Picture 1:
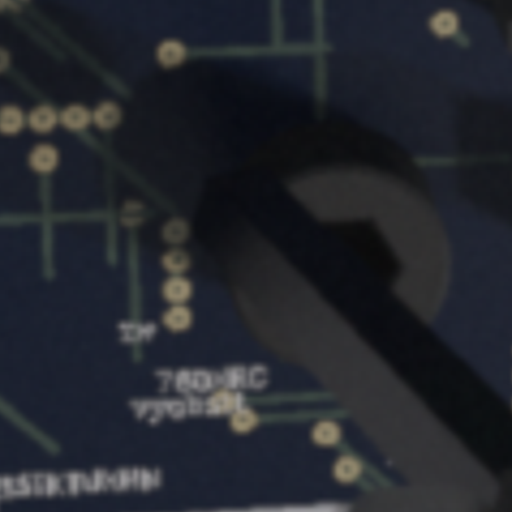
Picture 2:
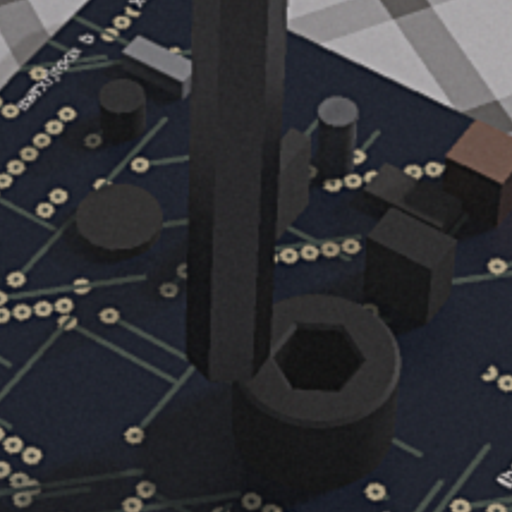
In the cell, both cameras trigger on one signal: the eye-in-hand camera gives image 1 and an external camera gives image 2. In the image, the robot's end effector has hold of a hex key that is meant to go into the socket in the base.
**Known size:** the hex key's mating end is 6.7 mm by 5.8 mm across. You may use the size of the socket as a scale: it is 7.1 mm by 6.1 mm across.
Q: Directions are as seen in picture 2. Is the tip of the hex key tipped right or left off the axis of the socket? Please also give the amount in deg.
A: left, 1°
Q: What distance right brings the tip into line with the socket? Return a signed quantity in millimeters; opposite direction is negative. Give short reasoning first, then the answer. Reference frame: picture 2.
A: Tip at (227, 360), socket at (316, 356)
Gap along the axis ≈ 2.5 mm
Pushed straight in, it lands at (227, 378)
Its miss has a component of 88.7 px left
Scale that way ≈ 12.55 px/mm
Offset = 88.7 / 12.55 = 7.1 mm
=> 7.1
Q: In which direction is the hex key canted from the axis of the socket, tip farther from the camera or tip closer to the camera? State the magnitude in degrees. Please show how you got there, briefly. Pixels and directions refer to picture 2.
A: If it were straight, the hex key would be seen about 37° from end-on
It's seen about 47° from end-on
Its tail end leans 47 - 37 = 10° farther from the camera, so its tip points closer to the camera
=> closer, 10°
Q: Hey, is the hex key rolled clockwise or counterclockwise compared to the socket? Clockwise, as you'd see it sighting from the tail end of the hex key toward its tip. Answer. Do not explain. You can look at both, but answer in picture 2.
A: counterclockwise
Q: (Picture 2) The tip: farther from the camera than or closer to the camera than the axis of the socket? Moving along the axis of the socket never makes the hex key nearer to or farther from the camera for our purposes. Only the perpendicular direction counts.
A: closer
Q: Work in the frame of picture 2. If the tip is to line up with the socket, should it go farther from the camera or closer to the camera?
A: farther
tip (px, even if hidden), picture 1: (242, 216)
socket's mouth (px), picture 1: (340, 270)
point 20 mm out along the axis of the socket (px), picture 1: (370, 392)
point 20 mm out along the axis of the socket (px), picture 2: (325, 193)
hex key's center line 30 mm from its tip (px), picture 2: (238, 51)
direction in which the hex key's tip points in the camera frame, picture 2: [0.01, 0.74, 0.67]
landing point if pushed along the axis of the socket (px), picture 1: (240, 202)
